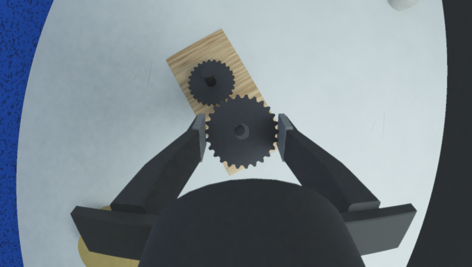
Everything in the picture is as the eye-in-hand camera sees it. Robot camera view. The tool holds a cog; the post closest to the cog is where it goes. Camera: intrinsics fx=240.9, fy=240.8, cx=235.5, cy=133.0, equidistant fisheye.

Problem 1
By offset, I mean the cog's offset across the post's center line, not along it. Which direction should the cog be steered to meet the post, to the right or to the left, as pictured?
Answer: It should be steered to the left.
